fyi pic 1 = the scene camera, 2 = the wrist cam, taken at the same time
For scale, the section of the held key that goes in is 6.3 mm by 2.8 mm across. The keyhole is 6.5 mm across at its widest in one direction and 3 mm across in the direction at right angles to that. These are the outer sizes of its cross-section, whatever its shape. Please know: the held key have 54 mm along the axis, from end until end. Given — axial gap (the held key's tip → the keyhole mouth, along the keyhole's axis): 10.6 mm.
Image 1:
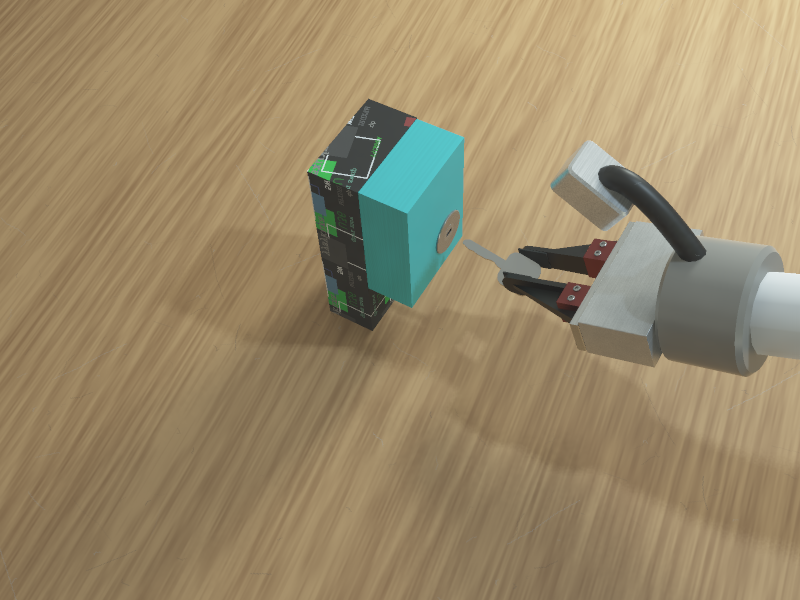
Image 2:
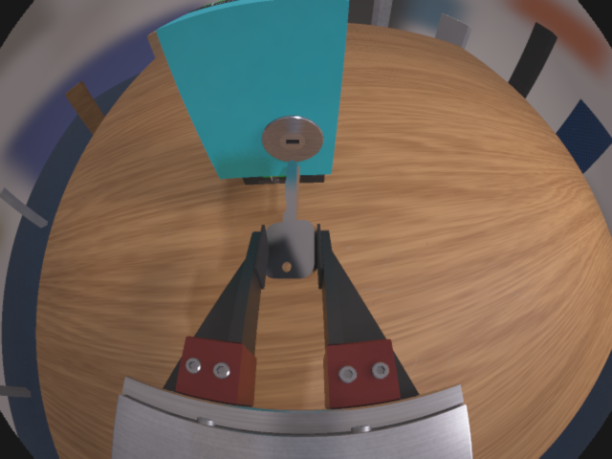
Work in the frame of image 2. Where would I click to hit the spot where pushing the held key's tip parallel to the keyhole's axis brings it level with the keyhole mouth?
[293, 146]

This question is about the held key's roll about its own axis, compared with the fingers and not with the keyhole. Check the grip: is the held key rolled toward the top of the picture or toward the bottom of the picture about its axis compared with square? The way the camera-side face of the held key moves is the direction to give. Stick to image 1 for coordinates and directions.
down

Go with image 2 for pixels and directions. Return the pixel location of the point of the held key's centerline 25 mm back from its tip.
[290, 210]

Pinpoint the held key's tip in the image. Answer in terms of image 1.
[463, 241]

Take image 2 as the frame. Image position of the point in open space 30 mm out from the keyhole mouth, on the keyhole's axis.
[290, 190]

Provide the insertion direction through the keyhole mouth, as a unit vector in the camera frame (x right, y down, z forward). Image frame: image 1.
[-0.86, -0.39, 0.32]

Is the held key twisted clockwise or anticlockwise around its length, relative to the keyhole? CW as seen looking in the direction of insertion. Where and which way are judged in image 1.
anticlockwise

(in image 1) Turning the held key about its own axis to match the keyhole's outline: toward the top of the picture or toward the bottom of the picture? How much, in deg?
24 degrees up

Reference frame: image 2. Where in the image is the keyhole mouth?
[292, 141]

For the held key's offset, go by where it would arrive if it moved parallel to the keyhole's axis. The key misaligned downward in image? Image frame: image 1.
Yes

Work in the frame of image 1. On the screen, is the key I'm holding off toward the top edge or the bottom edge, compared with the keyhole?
bottom

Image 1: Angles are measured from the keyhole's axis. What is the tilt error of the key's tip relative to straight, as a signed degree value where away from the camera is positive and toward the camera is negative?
-7°

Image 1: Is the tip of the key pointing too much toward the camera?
Yes

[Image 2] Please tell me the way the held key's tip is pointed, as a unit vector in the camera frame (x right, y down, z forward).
[0.01, -0.96, 0.27]

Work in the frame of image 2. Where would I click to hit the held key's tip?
[292, 161]

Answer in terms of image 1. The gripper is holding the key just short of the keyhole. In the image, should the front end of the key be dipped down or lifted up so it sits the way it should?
down

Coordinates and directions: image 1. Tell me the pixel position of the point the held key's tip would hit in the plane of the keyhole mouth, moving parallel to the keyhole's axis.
[449, 235]

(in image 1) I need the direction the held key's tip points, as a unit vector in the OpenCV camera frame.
[-0.84, -0.51, 0.18]

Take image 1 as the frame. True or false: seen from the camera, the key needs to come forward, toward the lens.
True

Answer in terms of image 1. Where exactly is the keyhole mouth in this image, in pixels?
[448, 232]
